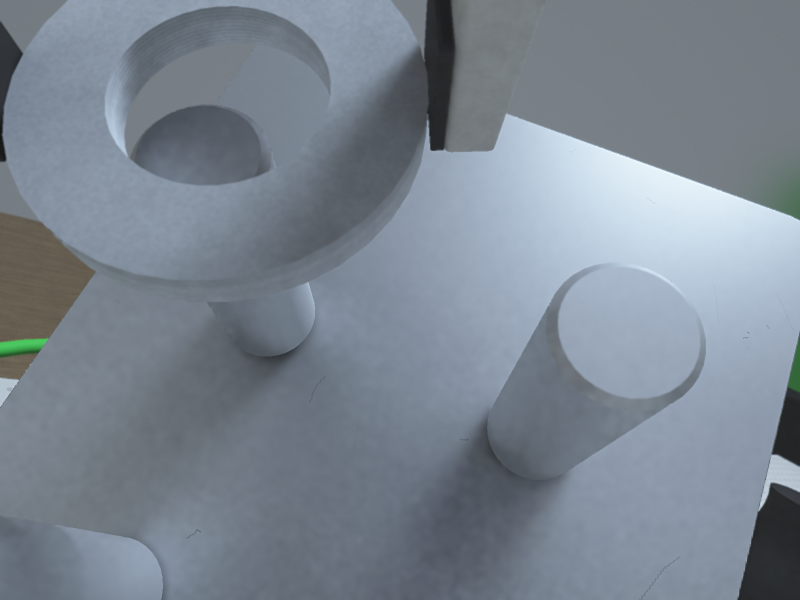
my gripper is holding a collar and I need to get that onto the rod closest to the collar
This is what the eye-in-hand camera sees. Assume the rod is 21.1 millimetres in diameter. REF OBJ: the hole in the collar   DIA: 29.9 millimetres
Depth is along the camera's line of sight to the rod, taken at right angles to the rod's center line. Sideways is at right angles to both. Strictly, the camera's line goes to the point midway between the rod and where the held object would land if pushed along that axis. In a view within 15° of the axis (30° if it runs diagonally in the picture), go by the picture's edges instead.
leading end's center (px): (230, 123)
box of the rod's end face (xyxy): [134, 105, 260, 210]
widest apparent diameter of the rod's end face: 128 px
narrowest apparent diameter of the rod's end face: 102 px
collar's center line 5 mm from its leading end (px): (221, 99)
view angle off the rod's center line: 39°
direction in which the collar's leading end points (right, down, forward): [0.00, 0.38, 0.92]
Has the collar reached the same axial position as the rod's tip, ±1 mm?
no
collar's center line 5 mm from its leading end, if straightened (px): (221, 99)
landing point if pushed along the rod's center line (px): (236, 141)
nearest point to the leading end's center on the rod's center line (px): (189, 138)
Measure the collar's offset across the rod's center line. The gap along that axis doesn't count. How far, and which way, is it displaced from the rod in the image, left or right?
6.1 mm right
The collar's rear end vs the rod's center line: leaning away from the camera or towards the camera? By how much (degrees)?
0°
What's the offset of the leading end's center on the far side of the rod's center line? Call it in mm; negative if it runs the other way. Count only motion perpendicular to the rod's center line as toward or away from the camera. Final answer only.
+0.2
